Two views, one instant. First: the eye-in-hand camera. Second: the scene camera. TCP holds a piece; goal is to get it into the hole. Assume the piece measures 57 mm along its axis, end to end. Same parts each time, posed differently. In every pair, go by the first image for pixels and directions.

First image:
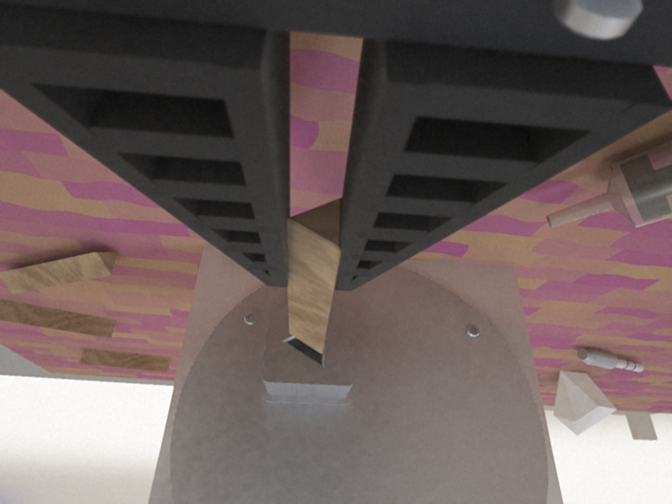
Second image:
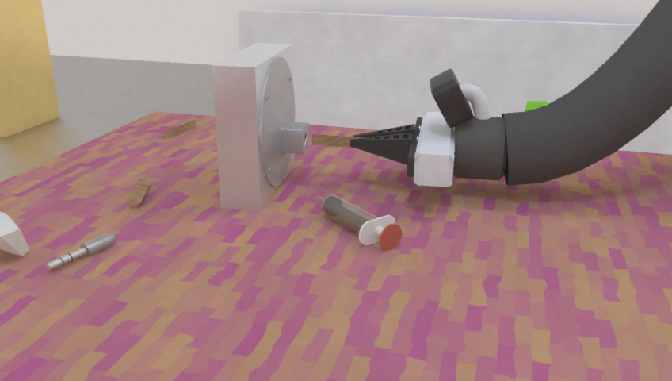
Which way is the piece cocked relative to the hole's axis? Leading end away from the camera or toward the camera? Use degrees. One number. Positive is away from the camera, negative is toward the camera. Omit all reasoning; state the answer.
0

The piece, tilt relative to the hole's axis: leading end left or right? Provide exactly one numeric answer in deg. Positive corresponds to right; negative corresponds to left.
0

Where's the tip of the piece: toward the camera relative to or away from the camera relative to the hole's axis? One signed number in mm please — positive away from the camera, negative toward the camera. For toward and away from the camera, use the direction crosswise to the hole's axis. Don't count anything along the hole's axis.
0.0
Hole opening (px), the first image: [310, 342]
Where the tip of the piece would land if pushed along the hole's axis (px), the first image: [311, 342]

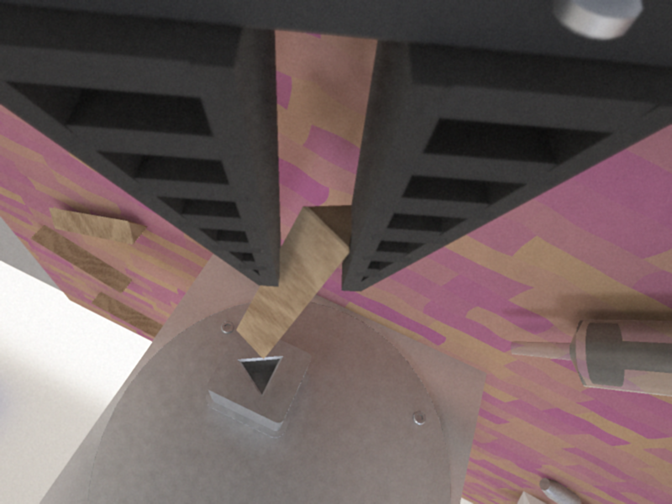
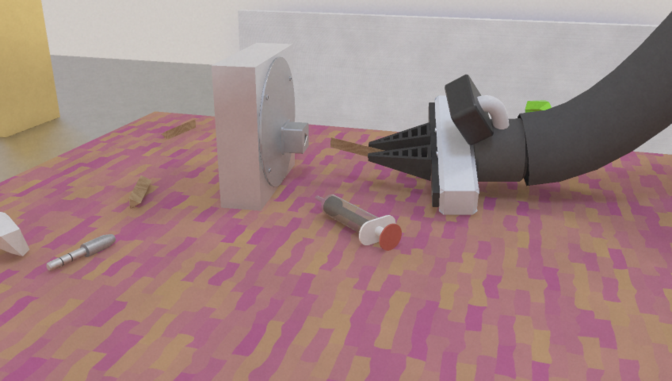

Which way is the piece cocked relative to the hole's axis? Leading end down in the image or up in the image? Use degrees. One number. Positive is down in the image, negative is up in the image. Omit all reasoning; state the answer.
+3

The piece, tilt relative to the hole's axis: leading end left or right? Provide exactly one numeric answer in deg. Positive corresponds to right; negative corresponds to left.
-13

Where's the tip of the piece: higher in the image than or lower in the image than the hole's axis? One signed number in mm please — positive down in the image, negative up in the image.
-2.6
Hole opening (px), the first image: [261, 370]
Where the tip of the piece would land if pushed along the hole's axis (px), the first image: [257, 362]

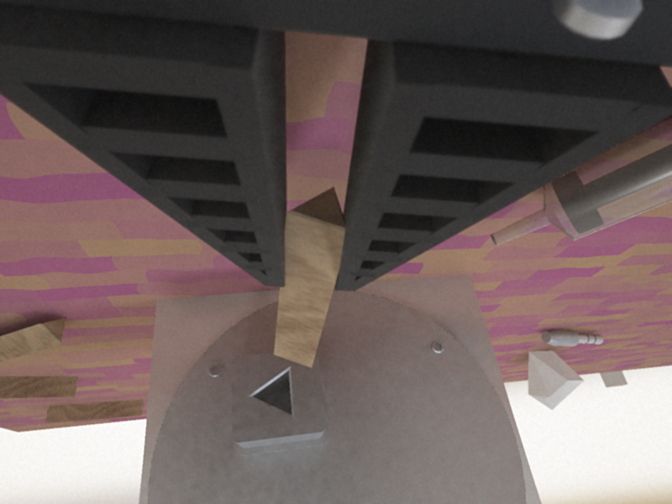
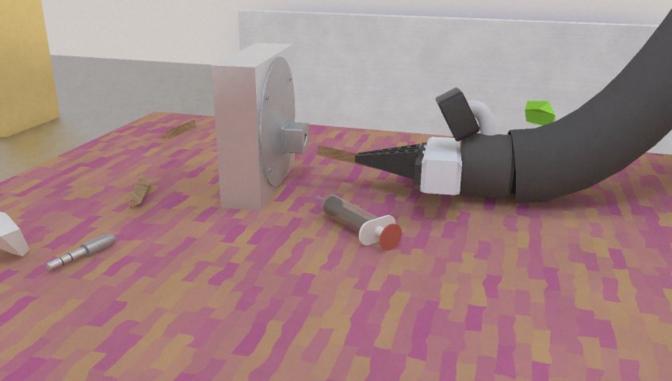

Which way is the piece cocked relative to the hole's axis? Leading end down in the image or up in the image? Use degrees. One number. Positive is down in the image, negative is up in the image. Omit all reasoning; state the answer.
+8

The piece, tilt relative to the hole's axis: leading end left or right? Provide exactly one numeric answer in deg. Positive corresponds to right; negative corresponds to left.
-4

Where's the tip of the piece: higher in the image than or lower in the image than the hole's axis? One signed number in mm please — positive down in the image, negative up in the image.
-8.4
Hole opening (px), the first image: [277, 393]
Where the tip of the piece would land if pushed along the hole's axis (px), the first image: [296, 364]

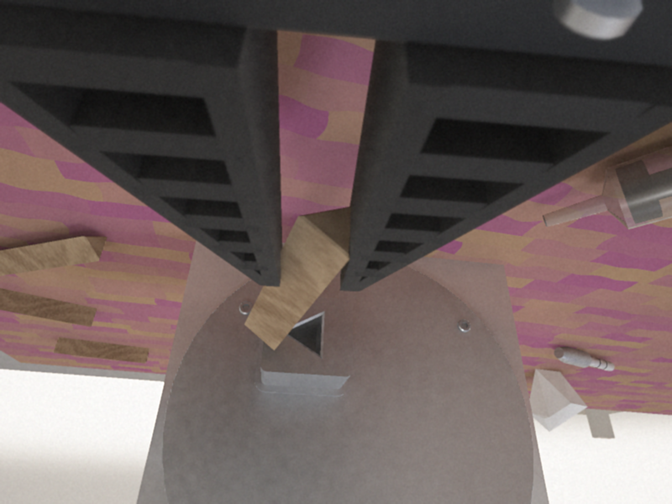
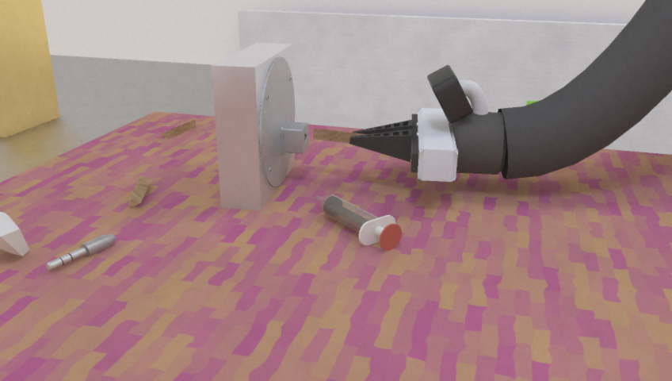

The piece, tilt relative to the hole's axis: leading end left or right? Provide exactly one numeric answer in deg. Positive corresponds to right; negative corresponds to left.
-11

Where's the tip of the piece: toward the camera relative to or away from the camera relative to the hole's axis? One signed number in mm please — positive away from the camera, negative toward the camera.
-2.7
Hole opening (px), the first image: [309, 333]
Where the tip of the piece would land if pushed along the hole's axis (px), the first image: [266, 336]
